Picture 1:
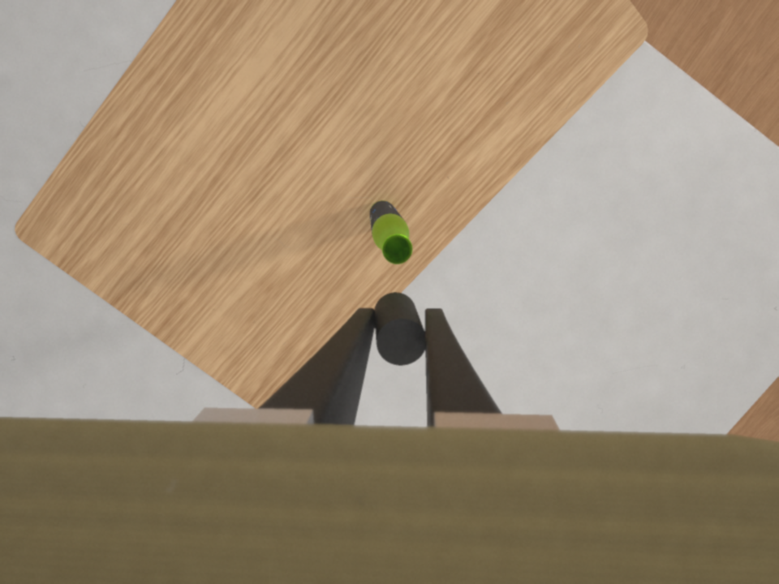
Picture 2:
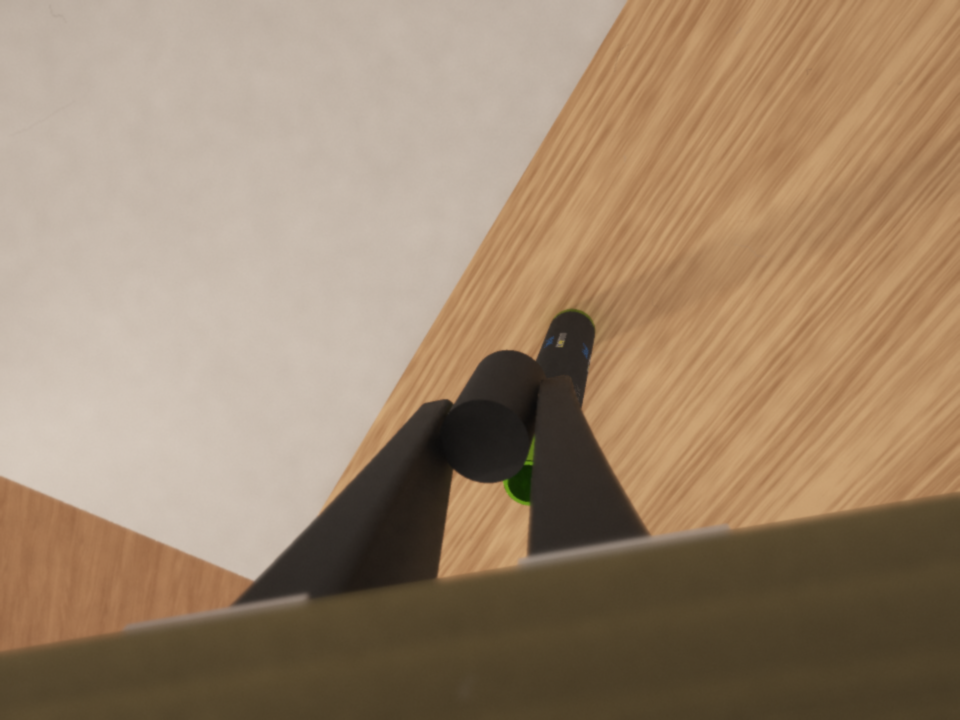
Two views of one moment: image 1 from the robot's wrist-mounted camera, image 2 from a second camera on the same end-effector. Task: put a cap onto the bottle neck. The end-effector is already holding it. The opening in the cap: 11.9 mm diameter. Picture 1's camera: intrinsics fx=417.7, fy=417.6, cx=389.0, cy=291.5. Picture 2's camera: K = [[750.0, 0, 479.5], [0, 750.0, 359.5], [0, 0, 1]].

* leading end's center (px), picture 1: [395, 312]
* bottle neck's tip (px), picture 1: [397, 249]
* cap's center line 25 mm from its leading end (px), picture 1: [400, 338]
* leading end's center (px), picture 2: [509, 385]
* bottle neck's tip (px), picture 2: [528, 483]
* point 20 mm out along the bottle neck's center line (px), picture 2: [514, 532]
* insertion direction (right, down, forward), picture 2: [0.19, -0.31, 0.93]
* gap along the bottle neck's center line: 1.6 mm
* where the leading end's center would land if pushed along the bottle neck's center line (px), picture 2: [511, 383]
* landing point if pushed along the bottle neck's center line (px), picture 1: [394, 310]
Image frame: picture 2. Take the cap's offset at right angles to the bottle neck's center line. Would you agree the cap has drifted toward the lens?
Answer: Yes
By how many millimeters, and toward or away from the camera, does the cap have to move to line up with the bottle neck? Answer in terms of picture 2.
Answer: 20.8 mm away from the camera.
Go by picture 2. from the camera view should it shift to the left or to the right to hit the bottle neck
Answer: to the right
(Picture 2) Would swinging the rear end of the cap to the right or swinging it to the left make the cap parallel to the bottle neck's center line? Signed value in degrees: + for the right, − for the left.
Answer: 0
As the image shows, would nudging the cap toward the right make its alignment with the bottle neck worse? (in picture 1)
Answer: No
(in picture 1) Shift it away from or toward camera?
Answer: Toward
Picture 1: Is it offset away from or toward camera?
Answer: Away
